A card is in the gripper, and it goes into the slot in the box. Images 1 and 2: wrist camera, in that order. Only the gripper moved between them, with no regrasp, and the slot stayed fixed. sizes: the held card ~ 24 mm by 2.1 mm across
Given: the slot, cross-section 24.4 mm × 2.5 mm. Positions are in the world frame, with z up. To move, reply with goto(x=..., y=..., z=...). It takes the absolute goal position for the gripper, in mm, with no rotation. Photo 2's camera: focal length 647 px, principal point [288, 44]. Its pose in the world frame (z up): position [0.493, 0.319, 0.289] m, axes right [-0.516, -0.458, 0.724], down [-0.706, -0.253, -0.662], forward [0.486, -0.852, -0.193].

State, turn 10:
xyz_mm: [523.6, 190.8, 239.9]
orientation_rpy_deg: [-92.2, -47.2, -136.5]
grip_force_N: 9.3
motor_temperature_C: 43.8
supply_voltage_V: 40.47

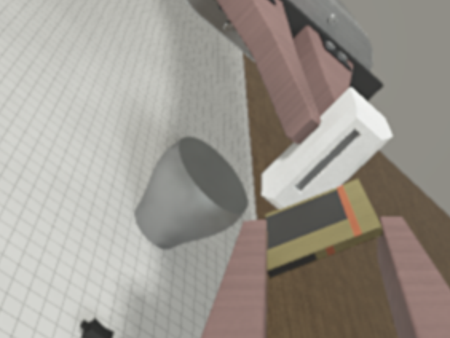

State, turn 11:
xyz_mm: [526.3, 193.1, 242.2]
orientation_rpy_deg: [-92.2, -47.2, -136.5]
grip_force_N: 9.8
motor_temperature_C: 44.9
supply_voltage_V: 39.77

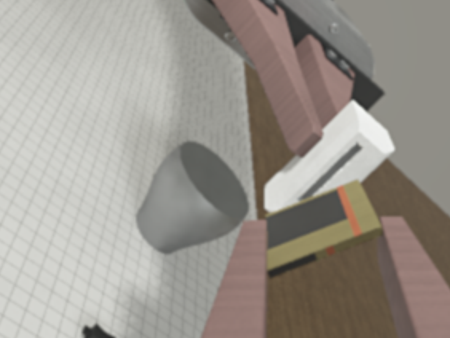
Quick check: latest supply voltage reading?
39.77 V
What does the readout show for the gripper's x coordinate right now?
526.3
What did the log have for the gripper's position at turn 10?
[523.6, 190.8, 239.9]
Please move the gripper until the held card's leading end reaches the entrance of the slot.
goto(x=537.0, y=168.0, z=241.8)
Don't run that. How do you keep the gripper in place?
goto(x=526.3, y=193.1, z=242.2)
